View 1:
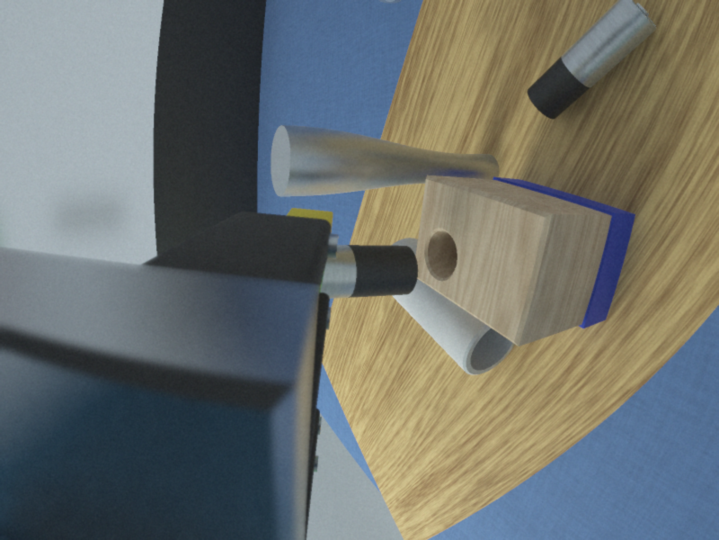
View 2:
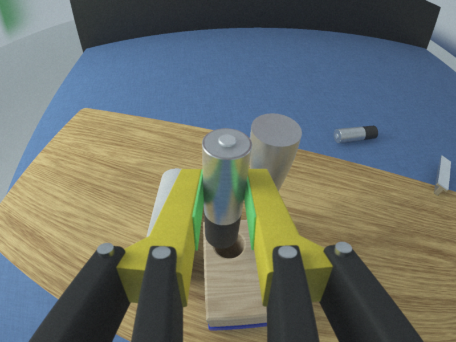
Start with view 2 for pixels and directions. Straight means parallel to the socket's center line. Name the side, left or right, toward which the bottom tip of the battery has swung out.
left

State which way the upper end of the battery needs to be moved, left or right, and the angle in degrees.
Left, 2 degrees

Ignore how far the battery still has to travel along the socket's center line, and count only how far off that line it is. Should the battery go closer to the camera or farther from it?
Farther

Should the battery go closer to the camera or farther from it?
Farther

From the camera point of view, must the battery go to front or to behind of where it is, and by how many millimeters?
To behind, 1.4 mm

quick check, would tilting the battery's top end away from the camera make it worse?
yes

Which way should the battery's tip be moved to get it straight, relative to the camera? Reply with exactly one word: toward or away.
away

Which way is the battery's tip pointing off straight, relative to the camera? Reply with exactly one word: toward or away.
toward

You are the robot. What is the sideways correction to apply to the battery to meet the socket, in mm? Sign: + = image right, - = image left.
+4.5 mm

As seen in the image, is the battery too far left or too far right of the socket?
Too far left

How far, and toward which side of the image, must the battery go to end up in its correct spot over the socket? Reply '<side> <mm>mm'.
right 4.5mm
